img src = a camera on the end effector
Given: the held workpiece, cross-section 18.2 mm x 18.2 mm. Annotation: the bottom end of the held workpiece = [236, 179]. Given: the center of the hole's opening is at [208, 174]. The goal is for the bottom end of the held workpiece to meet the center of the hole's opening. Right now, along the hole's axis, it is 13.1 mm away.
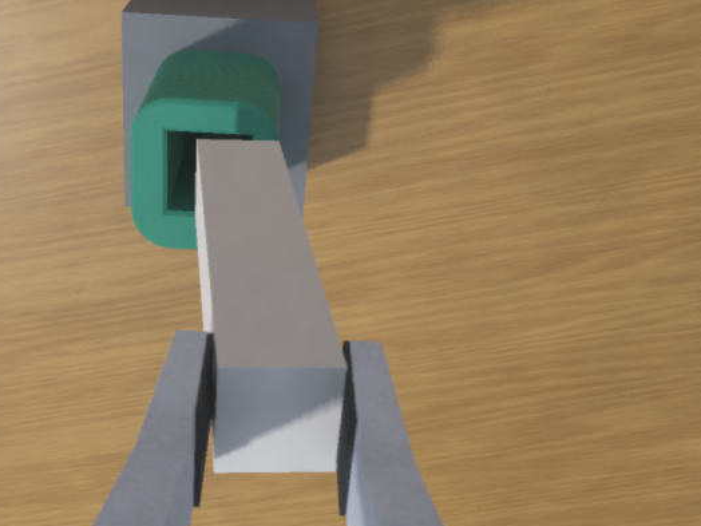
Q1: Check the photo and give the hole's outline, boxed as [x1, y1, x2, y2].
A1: [166, 131, 252, 216]
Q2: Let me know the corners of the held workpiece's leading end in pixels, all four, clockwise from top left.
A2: [196, 139], [279, 140], [274, 216], [195, 215]
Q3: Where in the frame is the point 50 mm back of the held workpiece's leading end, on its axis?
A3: [254, 279]
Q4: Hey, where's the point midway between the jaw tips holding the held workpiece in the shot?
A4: [275, 381]
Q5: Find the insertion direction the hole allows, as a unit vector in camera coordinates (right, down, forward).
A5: [0.03, -0.49, 0.87]
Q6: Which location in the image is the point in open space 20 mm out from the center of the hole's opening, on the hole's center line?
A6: [201, 206]
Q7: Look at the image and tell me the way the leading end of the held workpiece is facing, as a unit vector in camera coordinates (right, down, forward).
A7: [-0.08, -0.50, 0.86]
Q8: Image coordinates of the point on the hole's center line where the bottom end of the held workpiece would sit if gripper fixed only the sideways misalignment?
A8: [204, 194]
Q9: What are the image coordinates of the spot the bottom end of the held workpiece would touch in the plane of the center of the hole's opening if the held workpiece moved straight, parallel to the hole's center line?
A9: [239, 159]
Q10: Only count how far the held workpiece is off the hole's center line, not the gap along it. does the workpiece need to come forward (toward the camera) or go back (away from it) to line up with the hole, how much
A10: back, 5 mm
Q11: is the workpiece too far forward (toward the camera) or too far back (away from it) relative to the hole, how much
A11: too far forward, 5 mm
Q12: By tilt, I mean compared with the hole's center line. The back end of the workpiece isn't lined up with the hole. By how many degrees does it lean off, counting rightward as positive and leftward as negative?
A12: +7°
